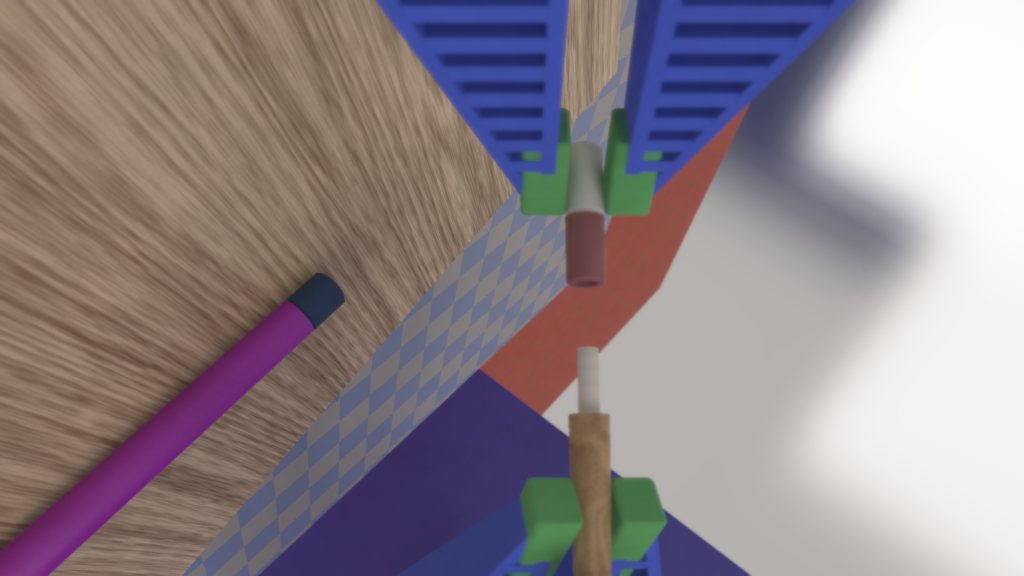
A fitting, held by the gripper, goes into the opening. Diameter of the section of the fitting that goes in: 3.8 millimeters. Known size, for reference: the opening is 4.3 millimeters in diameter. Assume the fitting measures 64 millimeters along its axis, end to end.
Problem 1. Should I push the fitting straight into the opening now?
Yes. It's lined up and straight, so guide it straight in.

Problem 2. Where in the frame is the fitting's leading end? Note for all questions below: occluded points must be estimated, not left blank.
(587, 348)

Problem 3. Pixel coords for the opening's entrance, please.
(586, 283)

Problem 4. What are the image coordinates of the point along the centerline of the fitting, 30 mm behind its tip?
(591, 523)

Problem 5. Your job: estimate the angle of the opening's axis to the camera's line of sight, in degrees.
76°

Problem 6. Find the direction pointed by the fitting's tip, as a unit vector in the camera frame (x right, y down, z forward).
[0.00, -0.97, 0.24]

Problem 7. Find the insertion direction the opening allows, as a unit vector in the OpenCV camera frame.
[0.00, -0.97, 0.24]

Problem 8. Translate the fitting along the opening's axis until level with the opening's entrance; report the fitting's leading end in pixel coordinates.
(586, 283)
